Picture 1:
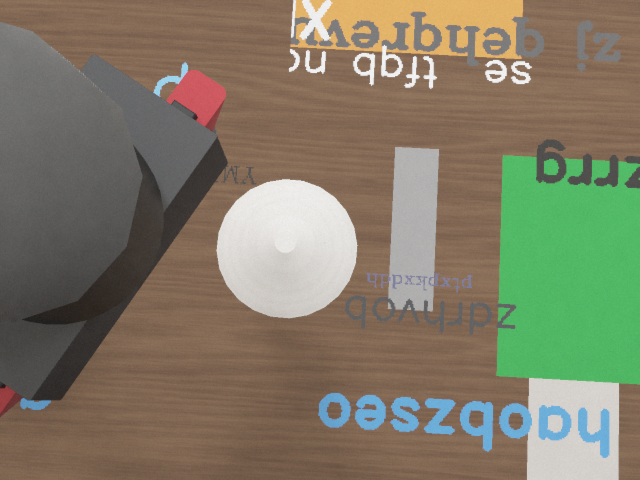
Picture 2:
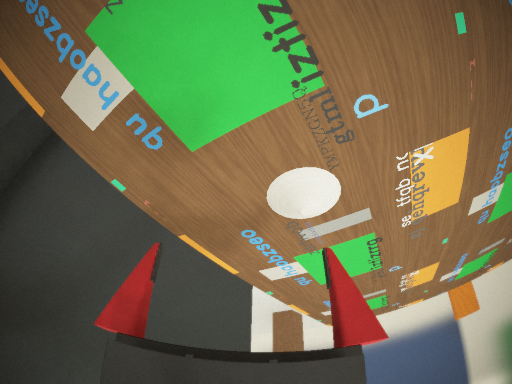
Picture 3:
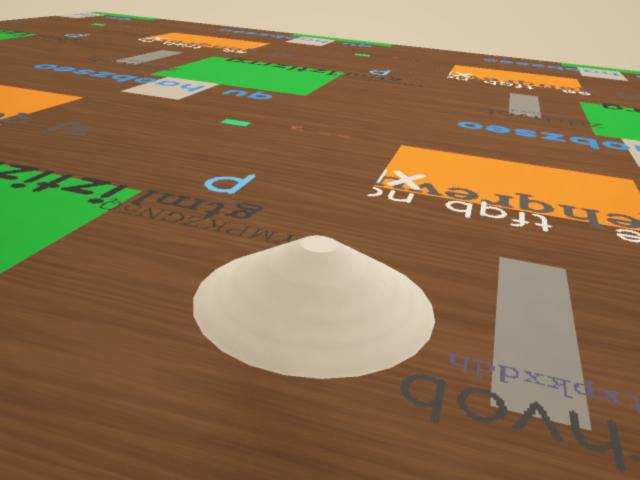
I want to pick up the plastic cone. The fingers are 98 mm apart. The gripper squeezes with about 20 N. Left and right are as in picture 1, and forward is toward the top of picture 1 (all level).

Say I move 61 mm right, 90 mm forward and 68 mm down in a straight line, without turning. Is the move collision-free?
Yes
